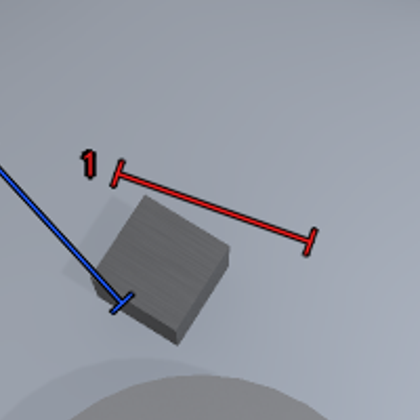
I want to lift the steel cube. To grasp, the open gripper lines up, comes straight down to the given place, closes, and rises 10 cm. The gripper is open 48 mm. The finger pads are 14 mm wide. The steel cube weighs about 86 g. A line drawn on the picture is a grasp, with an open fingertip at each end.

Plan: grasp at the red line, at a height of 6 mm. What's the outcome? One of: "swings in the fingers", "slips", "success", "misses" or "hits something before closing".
slips
